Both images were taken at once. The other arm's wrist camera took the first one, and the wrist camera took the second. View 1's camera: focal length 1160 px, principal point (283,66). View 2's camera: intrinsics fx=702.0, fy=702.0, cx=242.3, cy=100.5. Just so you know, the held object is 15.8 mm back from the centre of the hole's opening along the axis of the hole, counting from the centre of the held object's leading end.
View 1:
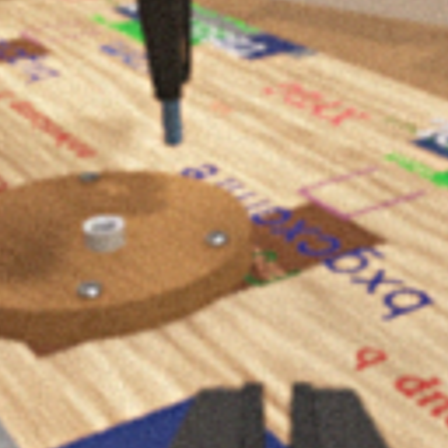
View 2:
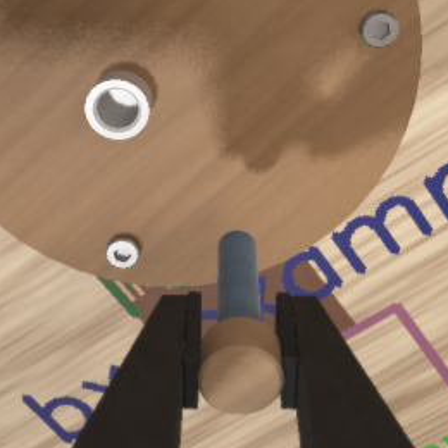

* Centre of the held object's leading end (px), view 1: (173,143)
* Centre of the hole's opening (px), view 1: (103,224)
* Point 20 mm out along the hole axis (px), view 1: (97,157)
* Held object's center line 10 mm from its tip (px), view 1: (171,110)
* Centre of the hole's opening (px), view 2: (117,110)
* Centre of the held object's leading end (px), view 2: (237,246)
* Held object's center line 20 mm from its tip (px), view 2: (239,325)
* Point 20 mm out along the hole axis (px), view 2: (97,157)
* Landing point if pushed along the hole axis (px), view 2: (235,201)
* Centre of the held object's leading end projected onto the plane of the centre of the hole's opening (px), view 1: (177,193)
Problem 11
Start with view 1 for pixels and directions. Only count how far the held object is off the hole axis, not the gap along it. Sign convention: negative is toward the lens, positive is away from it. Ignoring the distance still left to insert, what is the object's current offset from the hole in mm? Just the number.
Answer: 17
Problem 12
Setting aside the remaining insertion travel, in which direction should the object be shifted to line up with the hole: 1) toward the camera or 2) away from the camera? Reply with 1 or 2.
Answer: 1
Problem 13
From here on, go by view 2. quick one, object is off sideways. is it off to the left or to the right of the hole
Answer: to the right
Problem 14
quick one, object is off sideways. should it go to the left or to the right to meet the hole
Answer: to the left
